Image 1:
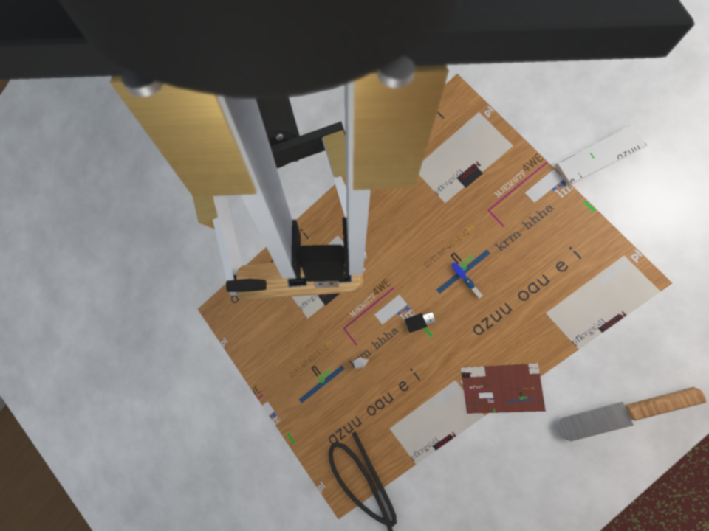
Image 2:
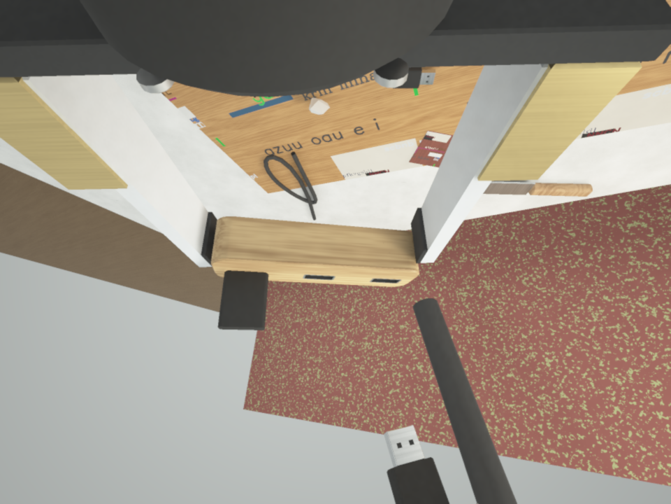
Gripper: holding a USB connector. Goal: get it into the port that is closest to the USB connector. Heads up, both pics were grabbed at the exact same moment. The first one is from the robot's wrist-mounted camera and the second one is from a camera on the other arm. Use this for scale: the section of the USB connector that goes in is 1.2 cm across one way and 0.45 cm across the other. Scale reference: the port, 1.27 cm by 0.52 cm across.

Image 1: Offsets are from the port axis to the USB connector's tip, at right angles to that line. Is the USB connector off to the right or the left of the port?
It's off to the right.

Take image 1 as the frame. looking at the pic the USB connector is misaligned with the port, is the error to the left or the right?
to the right

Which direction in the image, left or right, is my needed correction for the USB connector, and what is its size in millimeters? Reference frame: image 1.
Left, 3.2 mm

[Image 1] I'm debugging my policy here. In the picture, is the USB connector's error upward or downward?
Downward

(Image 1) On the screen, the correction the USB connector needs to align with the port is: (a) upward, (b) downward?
(a) upward

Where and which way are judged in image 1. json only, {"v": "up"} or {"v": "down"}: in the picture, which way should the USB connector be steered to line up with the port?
{"v": "up"}

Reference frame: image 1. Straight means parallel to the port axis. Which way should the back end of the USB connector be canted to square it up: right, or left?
It should be canted left.

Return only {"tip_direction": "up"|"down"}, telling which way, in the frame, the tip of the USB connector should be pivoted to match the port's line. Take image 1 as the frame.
{"tip_direction": "up"}

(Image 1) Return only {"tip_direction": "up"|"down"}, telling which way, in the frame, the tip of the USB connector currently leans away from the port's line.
{"tip_direction": "down"}
